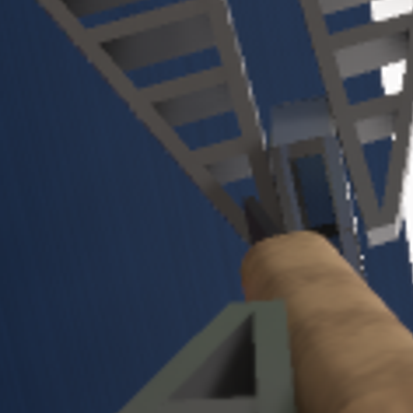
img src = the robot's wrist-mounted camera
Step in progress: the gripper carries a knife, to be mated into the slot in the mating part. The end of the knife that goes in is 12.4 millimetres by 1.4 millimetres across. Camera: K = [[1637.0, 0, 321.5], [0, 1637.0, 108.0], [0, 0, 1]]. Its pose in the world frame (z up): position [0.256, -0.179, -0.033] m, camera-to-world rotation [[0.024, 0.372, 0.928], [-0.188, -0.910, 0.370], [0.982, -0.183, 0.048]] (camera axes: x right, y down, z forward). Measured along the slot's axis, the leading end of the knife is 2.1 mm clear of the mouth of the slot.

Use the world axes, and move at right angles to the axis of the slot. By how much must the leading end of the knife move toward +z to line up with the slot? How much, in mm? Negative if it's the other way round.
8.1

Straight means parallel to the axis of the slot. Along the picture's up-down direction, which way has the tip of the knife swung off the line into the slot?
Downward

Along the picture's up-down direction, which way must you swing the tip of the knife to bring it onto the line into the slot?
Upward

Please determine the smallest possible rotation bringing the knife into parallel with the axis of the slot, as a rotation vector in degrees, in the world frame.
[4, -6, 4]

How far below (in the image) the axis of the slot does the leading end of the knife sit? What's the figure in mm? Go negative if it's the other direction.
2.1

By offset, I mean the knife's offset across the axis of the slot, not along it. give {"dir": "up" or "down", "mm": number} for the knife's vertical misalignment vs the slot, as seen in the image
{"dir": "down", "mm": 2.1}

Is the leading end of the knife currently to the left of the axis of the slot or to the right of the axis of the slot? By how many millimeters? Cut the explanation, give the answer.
7.9 mm left

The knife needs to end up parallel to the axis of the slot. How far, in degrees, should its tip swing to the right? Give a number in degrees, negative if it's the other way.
6.5

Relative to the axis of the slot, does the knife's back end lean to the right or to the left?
Right

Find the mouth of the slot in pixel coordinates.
[317, 216]

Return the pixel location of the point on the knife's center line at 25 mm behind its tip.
[275, 274]

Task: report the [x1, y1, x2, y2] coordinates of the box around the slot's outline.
[288, 153, 346, 279]

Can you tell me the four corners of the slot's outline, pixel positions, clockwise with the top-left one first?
[288, 160], [322, 153], [346, 272], [313, 279]

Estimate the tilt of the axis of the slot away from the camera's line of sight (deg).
13.8

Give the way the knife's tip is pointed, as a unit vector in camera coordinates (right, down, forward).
[-0.13, -0.07, 0.99]

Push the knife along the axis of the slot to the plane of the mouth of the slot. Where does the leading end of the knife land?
[253, 233]

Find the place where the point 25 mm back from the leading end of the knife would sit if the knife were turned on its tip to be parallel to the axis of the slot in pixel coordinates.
[248, 297]

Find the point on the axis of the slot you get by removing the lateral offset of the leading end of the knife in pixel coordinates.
[318, 220]

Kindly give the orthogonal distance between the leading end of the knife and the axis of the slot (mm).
8.1
